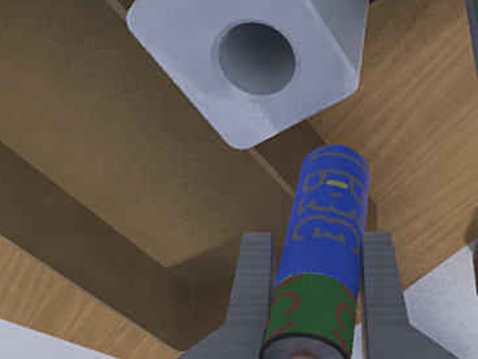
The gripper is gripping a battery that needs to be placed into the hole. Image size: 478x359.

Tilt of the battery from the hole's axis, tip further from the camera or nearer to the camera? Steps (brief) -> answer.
Tip at [335, 172]
30 mm back along its center line: [319, 273]
If it were straight, that would be at [320, 279]
The difference has a component of 5.0 px nearer to the camera
At about 3.86 px/mm, that's 5.0 / 3.86 = 1.3 mm
Its rear end leans asin(1.3 / 30) = 2° that way, so its tip points further from the camera
Answer: further

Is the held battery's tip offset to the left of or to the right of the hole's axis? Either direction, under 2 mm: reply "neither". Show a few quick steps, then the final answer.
Tip at [335, 172], hole at [255, 63]
Gap along the axis ≈ 2.8 mm
Pushed straight in, it lands at [336, 164]
Its miss has a component of 100.6 px to the right
Scale that way ≈ 5.05 px/mm
Offset = 100.6 / 5.05 = 19.9 mm
Answer: right

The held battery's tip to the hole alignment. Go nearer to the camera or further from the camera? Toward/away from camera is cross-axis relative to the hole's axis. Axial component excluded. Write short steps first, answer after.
Tip at [335, 172], hole at [255, 63]
Gap along the axis ≈ 2.8 mm
Pushed straight in, it lands at [336, 164]
Its miss has a component of 78.5 px further from the camera
Scale that way ≈ 4.31 px/mm
Offset = 78.5 / 4.31 = 18.2 mm
Answer: nearer

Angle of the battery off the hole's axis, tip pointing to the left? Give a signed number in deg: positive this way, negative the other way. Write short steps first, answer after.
Tip at [335, 172]
30 mm back along its center line: [319, 273]
If it were straight, that would be at [320, 279]
The difference has a component of 3.0 px to the left
At about 5.66 px/mm, that's 3.0 / 5.66 = 0.5 mm
Its rear end leans asin(0.5 / 30) = 1° that way, so its tip points to the right
Answer: -1

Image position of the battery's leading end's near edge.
[344, 144]

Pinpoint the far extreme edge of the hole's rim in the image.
[250, 97]

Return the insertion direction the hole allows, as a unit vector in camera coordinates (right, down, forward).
[0.12, -0.75, 0.65]

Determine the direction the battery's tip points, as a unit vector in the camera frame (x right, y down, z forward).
[0.13, -0.72, 0.68]

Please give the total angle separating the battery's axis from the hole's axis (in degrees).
3
